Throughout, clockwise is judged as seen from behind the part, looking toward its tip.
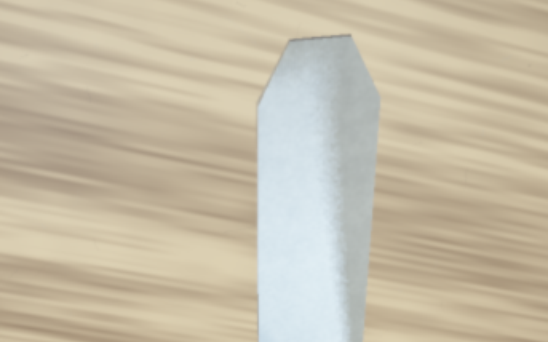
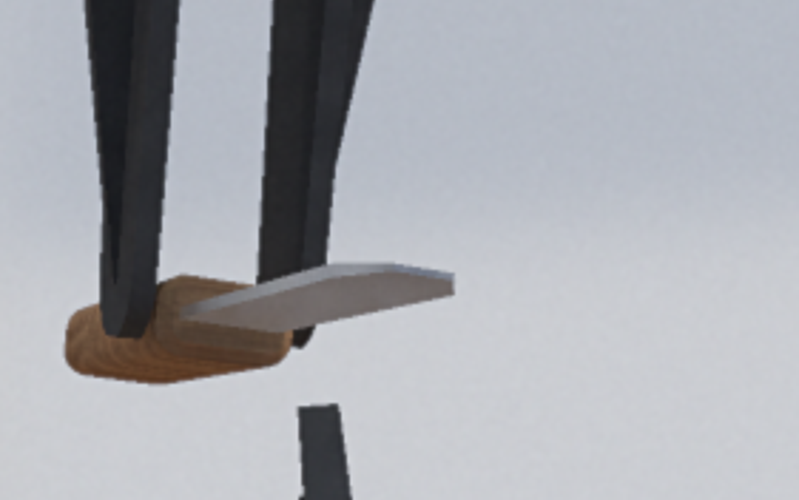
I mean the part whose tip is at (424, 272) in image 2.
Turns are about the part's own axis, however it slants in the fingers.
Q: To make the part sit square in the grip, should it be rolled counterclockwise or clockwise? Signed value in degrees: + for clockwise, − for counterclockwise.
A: 4
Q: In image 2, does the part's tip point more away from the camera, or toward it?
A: toward
